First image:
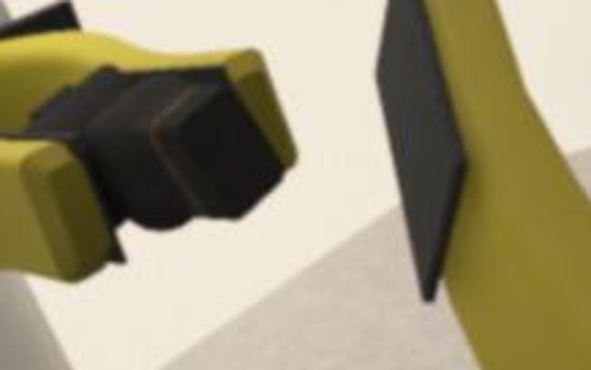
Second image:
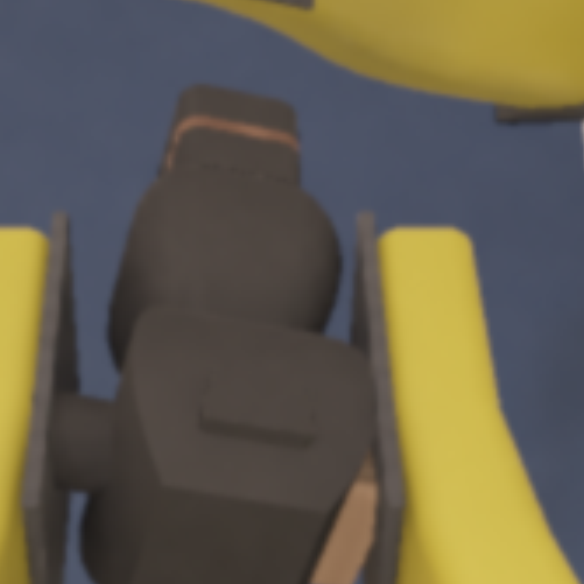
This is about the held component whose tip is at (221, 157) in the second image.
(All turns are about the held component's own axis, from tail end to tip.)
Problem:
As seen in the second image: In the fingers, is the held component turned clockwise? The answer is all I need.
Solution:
Yes
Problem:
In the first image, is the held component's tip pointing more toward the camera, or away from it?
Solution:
Toward
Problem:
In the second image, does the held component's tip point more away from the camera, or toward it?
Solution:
Away
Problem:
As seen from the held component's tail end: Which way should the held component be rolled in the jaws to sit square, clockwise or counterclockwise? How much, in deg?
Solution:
Counterclockwise, 13.6°
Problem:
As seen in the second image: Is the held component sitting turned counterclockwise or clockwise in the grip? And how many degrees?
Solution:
Clockwise, 13.6°
